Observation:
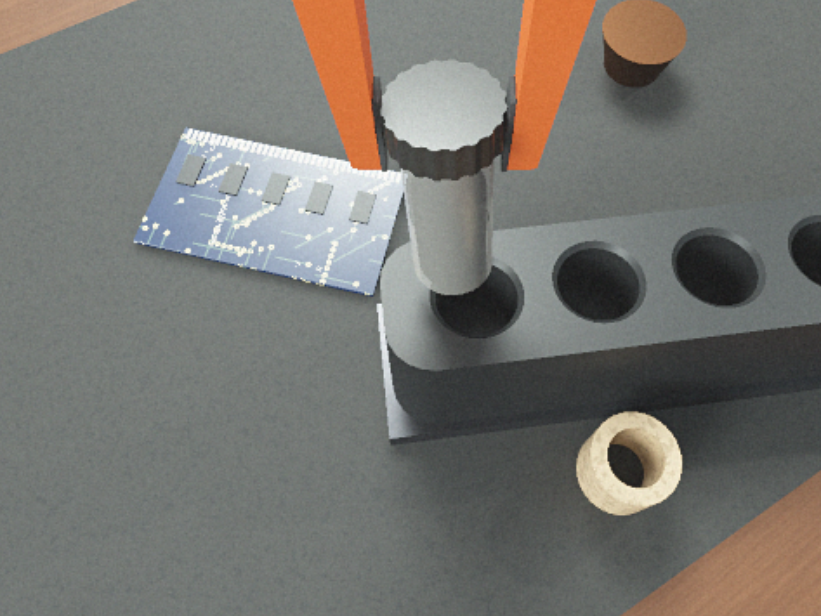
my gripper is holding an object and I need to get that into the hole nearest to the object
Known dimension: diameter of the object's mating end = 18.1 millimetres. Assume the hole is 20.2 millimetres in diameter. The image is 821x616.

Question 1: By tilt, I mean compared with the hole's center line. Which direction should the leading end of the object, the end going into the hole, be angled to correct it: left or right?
left

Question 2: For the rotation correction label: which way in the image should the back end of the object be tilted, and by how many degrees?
Right, 3°

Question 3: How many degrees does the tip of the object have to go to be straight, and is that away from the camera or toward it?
3°, away from the camera

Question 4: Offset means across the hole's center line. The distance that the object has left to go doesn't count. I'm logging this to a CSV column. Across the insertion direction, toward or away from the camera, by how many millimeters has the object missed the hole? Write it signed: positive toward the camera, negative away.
-2.0

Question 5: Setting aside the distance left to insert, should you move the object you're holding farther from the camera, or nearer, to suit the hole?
Nearer

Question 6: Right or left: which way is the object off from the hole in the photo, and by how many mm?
Left, 6.0 mm
